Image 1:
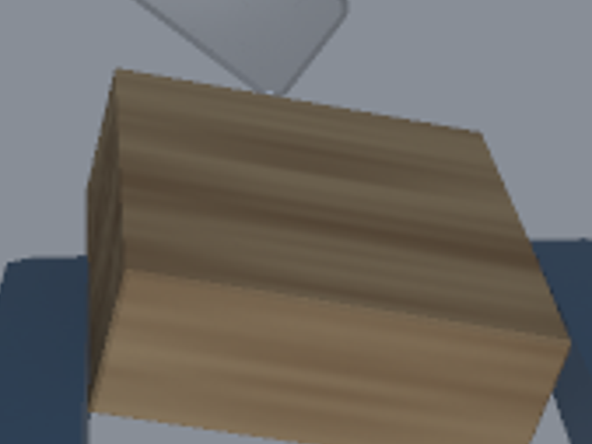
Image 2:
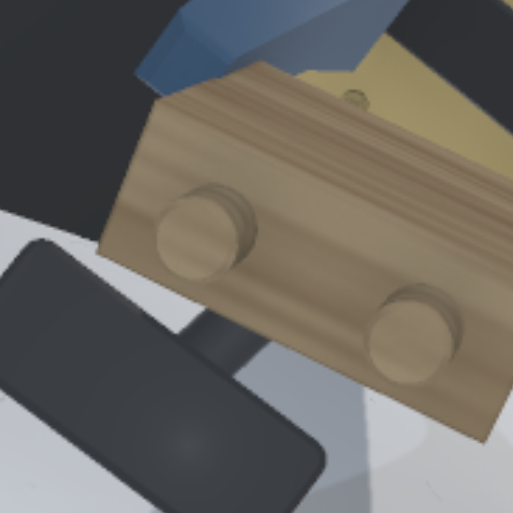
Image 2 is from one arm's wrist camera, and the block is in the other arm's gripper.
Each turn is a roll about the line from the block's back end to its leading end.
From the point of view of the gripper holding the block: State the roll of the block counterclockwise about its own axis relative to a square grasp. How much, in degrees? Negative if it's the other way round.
-14

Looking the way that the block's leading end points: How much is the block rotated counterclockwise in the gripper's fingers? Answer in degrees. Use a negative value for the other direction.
-14

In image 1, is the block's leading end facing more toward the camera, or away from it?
away
